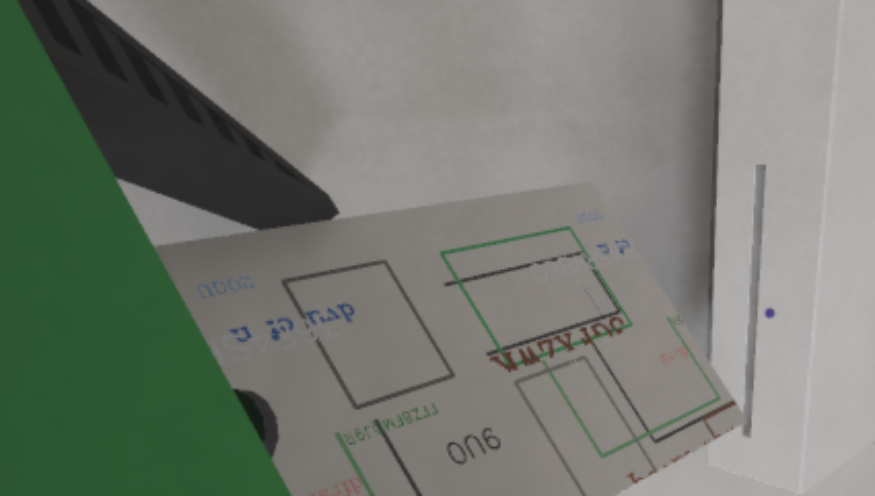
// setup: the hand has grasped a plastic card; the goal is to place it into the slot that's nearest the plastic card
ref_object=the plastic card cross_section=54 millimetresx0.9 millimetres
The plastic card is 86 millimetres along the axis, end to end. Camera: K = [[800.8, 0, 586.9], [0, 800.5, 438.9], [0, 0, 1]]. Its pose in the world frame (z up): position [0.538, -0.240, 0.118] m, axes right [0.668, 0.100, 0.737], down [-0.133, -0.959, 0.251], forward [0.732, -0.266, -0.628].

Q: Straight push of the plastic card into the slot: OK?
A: No. Turn the plastic card 43° clockwise, as seen from its tail end. Move the plastic card 7.3 mm down in the image and 3.3 mm towards the camera. Then push it straight in.
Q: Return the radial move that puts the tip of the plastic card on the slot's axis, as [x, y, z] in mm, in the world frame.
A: [1.0, -5.2, 6.1]
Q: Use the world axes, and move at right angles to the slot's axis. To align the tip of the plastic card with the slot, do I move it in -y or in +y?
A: -y
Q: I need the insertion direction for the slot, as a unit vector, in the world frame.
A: [0.98, 0.19, 0.00]
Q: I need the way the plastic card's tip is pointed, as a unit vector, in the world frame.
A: [0.98, 0.19, 0.00]
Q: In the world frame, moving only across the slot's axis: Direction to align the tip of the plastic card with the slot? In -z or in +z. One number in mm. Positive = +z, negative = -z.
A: 6.1
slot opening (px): (752, 310)
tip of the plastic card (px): (667, 299)
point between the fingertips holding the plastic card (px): (412, 386)
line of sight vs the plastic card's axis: 39°
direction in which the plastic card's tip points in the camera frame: [0.68, -0.31, 0.67]
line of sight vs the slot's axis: 34°
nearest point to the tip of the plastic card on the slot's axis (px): (693, 332)
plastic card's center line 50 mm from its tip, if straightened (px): (455, 368)
